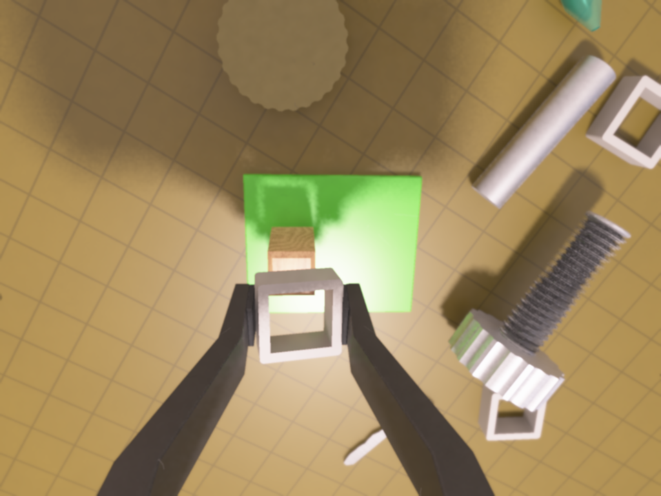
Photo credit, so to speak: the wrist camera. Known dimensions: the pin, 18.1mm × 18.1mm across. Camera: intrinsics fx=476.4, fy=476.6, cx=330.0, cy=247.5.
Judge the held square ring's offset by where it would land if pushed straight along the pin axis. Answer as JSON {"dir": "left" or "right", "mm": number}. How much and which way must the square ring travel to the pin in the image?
{"dir": "left", "mm": 1.5}
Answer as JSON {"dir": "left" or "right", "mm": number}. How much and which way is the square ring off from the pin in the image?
{"dir": "right", "mm": 1.5}
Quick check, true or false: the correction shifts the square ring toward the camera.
True
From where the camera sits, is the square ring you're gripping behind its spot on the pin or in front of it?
Behind
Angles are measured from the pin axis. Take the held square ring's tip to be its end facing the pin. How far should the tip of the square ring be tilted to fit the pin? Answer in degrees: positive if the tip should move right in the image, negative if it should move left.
+11°
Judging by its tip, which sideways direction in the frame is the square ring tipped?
Left
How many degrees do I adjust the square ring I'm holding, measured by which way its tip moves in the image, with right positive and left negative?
11°
